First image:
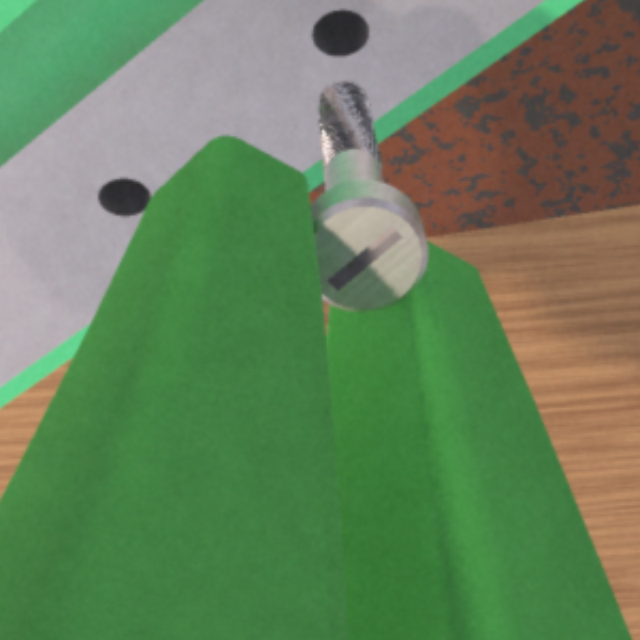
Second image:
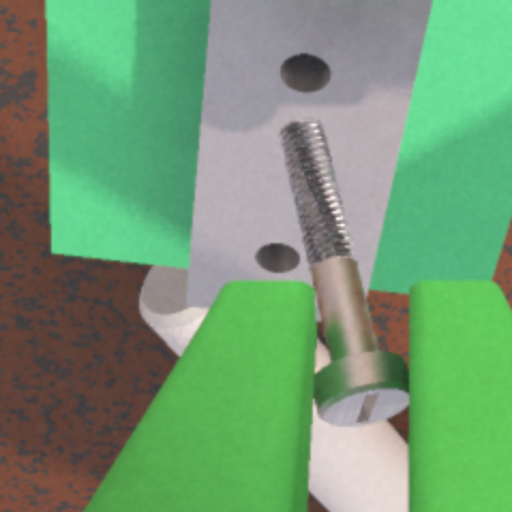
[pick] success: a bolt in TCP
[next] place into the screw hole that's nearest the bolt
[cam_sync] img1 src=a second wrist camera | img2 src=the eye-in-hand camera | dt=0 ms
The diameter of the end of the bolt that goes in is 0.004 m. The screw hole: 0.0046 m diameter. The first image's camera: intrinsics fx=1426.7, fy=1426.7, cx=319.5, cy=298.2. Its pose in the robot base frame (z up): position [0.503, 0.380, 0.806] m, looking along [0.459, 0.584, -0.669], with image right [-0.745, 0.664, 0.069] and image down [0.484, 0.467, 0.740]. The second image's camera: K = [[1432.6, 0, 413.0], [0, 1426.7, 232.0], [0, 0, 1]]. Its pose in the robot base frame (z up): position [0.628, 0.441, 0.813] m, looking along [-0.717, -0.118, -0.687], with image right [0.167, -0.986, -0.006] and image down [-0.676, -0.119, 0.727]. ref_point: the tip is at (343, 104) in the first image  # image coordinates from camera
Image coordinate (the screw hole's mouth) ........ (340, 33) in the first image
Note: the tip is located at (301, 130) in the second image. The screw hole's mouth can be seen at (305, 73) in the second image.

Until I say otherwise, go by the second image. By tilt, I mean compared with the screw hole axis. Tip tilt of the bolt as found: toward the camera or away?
As found, the tip is tilted 13° toward the camera.
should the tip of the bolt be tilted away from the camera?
yes
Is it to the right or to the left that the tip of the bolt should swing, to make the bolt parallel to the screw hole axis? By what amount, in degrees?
15° right
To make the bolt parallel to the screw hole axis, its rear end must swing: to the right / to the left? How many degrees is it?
15° left
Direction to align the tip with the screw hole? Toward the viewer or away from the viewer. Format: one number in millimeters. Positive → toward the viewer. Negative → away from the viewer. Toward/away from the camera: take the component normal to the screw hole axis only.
-0.6
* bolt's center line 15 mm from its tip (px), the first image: (354, 183)
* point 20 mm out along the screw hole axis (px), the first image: (363, 210)
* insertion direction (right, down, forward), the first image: [-0.07, -0.74, 0.67]
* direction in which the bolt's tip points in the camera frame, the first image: [-0.03, -0.47, 0.88]
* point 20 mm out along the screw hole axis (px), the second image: (291, 235)
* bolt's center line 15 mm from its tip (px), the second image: (337, 282)
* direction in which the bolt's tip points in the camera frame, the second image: [-0.23, -0.85, 0.47]
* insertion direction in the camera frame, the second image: [0.01, -0.73, 0.69]
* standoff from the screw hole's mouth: 8.1 mm
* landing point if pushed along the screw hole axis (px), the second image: (306, 68)
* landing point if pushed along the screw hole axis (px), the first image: (335, 37)
